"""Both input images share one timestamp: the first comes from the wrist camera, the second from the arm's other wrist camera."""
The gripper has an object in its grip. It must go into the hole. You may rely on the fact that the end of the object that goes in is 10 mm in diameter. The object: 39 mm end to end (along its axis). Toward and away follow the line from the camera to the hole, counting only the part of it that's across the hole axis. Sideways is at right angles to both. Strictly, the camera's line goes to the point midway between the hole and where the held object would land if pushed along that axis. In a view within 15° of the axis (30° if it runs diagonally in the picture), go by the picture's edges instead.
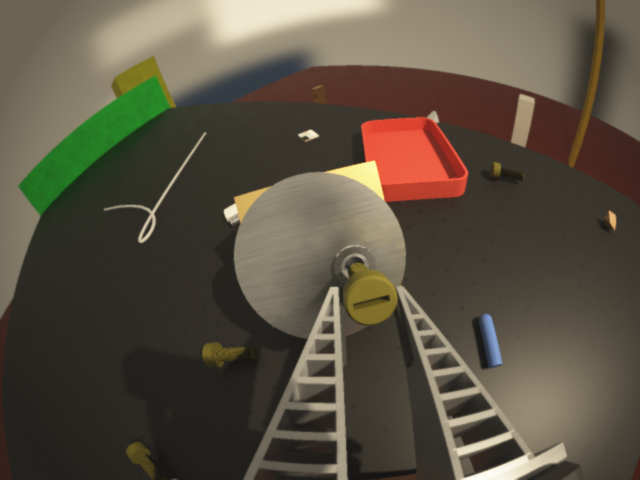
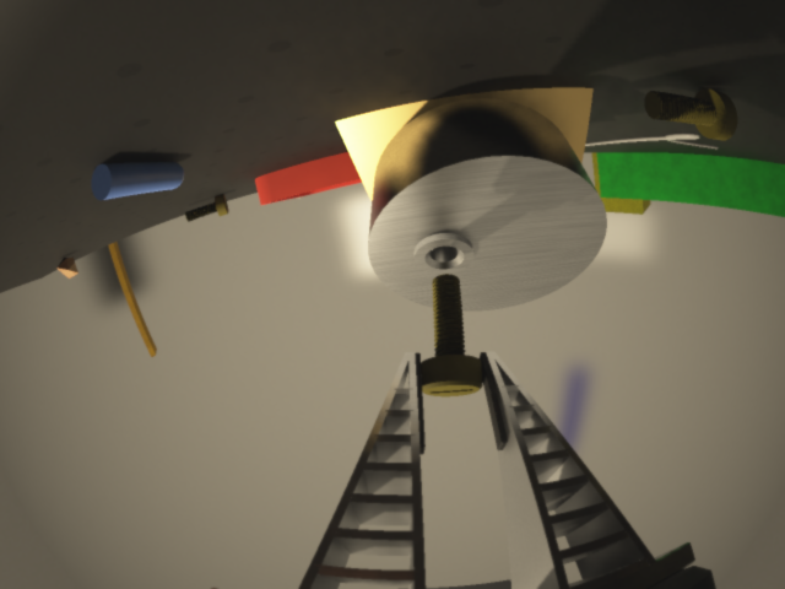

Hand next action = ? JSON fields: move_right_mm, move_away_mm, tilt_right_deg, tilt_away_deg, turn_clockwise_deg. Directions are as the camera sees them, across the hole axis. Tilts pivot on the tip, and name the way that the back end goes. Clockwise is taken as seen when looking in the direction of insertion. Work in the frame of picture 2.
{"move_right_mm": 0.1, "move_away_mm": 0.1, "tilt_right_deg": 0, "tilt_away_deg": 0, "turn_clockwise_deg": 0}
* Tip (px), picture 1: [357, 272]
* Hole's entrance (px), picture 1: [355, 267]
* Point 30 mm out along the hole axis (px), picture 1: [362, 285]
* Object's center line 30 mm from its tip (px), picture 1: [367, 293]
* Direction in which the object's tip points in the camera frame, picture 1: [0.00, -0.15, 0.99]
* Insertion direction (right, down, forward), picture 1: [0.01, -0.15, 0.99]
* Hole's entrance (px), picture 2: [444, 258]
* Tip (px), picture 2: [445, 280]
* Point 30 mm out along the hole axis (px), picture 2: [450, 333]
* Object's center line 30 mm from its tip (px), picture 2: [450, 363]
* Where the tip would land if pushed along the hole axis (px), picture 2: [444, 258]
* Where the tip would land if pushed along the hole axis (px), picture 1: [355, 267]
